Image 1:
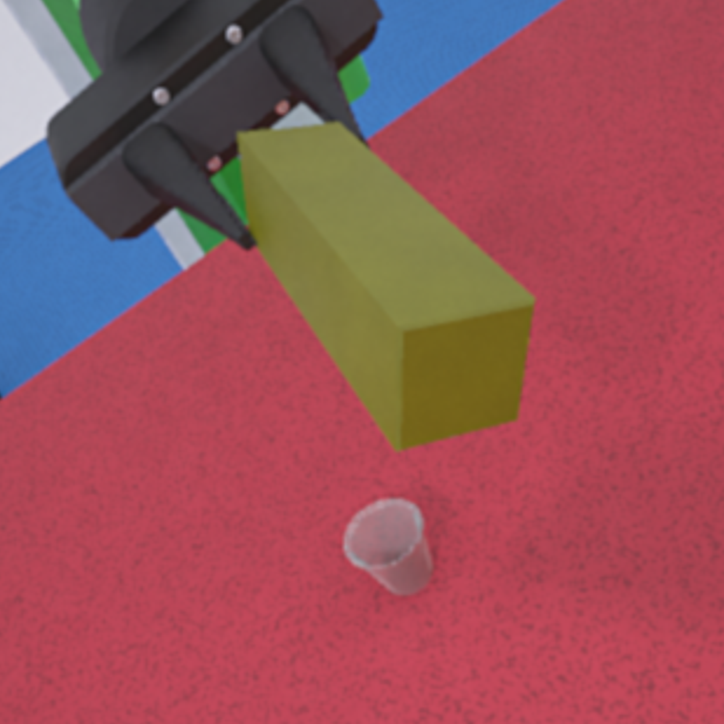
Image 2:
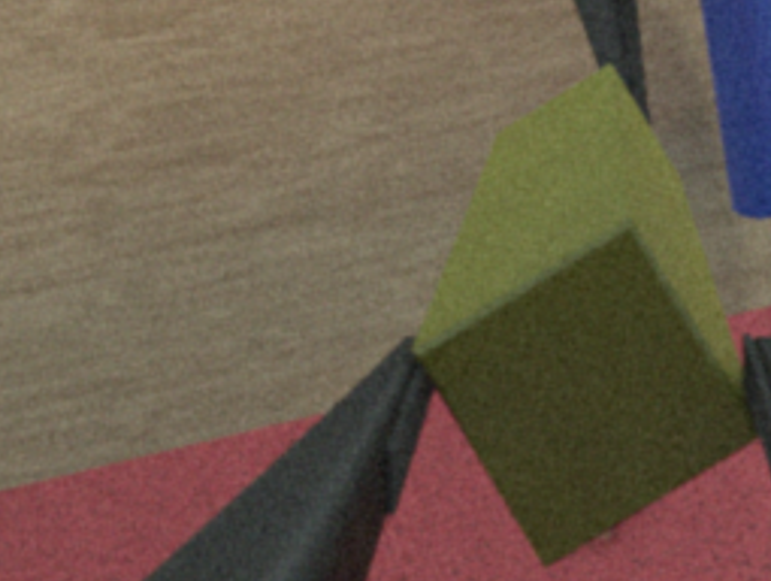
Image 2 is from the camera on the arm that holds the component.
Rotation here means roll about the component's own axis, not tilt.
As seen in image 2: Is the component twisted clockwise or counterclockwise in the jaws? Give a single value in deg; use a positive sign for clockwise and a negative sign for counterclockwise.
-31
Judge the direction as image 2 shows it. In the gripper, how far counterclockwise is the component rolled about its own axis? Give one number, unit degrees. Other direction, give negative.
+31
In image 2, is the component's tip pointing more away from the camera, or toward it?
Away
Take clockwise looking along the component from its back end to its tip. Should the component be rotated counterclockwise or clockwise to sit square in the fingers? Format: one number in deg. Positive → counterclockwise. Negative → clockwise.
-31
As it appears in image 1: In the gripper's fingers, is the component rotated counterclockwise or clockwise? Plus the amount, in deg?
Clockwise, 31°
